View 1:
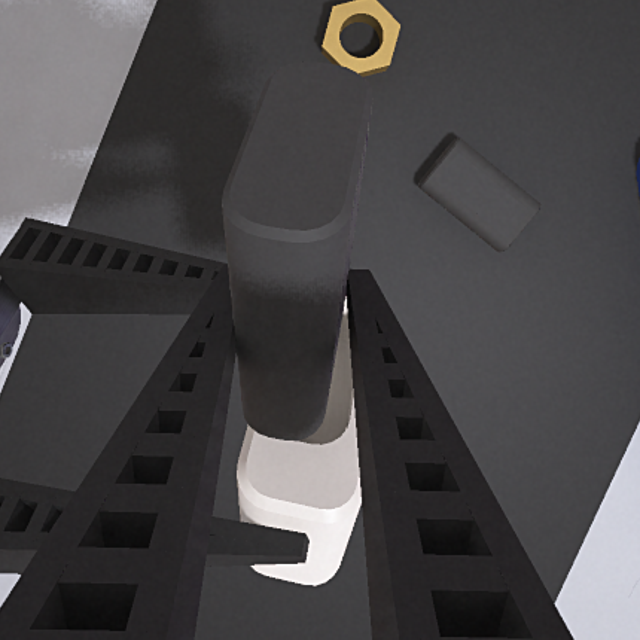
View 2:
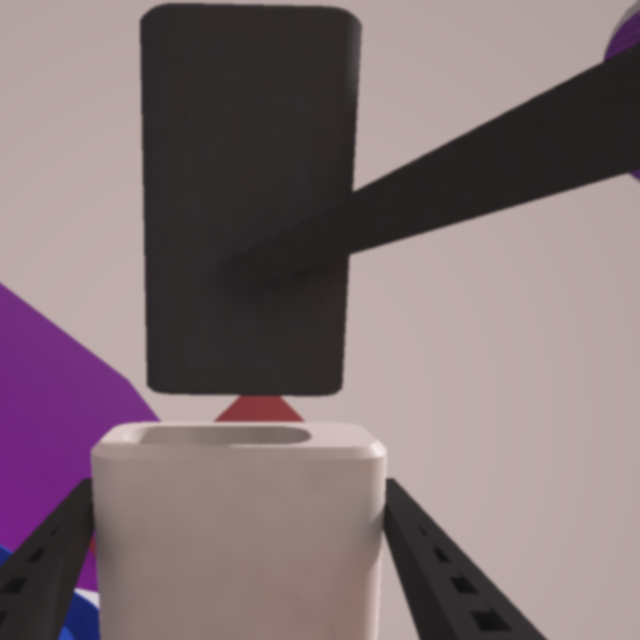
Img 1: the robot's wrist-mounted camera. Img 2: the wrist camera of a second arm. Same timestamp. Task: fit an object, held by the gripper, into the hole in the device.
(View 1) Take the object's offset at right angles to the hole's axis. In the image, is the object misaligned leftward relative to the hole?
Yes
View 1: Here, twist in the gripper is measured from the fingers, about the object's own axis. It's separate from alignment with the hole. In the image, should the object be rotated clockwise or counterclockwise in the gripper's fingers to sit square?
counterclockwise
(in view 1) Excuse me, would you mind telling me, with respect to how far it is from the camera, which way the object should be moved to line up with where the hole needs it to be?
Farther from the camera
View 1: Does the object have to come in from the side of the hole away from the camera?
No
